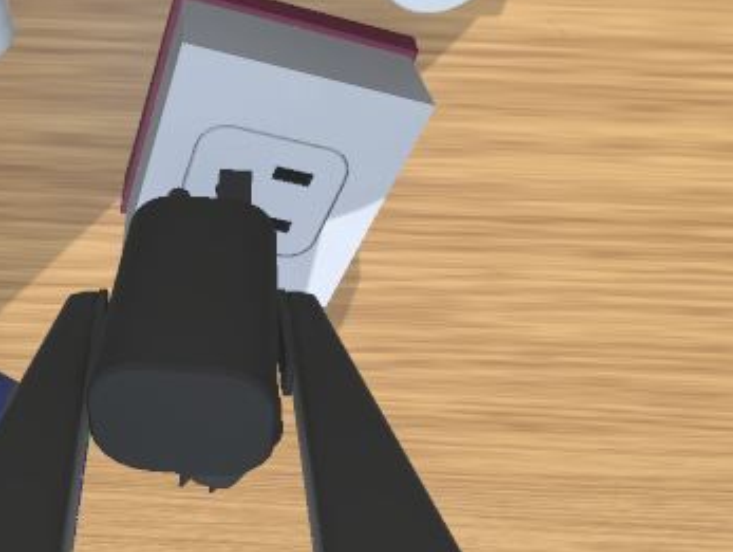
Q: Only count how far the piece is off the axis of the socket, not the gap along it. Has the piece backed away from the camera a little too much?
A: No

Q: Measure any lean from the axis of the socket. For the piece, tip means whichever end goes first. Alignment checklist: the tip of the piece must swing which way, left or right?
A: left

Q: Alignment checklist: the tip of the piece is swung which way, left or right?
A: right

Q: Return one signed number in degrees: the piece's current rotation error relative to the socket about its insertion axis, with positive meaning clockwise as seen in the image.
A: -15

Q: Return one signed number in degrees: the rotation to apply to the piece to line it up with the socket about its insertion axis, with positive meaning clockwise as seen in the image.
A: 15

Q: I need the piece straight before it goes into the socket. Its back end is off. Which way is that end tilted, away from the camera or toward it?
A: Toward the camera.

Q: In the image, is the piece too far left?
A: Yes

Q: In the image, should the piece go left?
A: No
